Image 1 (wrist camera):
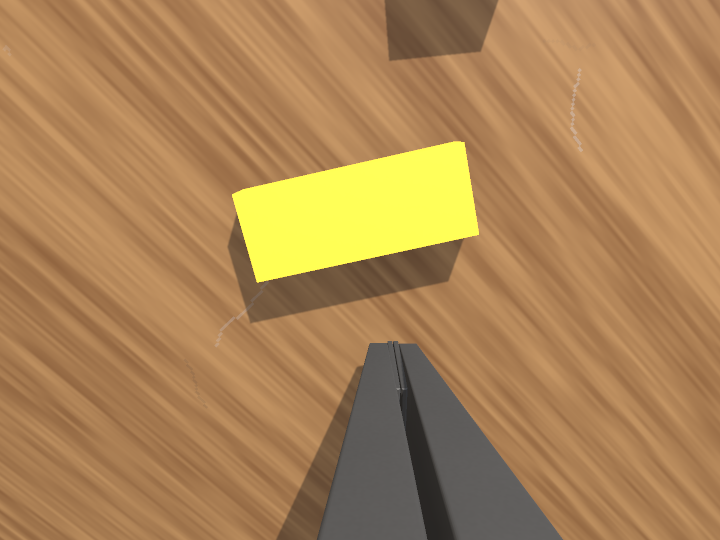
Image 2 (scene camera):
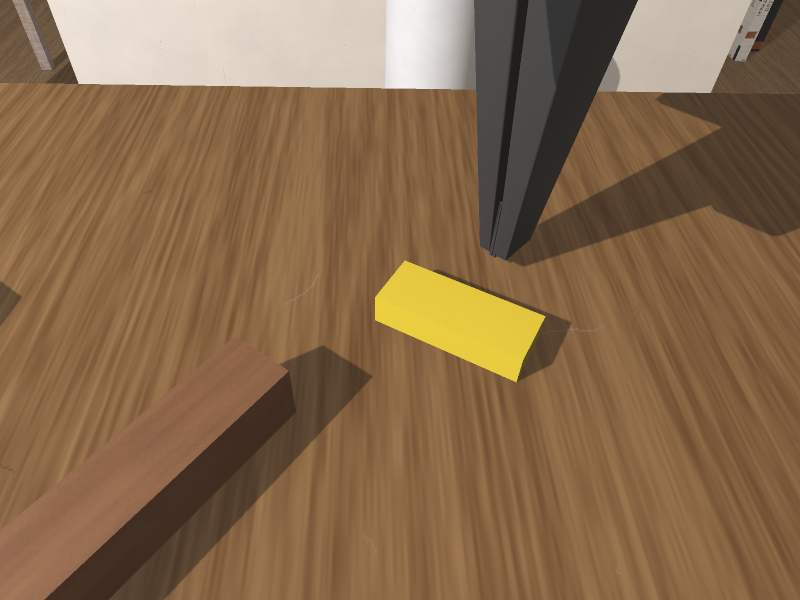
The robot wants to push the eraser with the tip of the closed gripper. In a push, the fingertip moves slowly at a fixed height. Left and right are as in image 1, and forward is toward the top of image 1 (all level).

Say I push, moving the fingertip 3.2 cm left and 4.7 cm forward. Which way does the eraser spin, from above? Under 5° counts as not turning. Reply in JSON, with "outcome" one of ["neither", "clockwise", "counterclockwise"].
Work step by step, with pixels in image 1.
The push goes from (391, 370) to (264, 196).
In image 1, it goes mostly up.
The center of mass is at (356, 211).
The push's line passes left of the center of mass.
Pushing up, left of the center of mass, turns it clockwise.
Answer: {"outcome": "clockwise"}
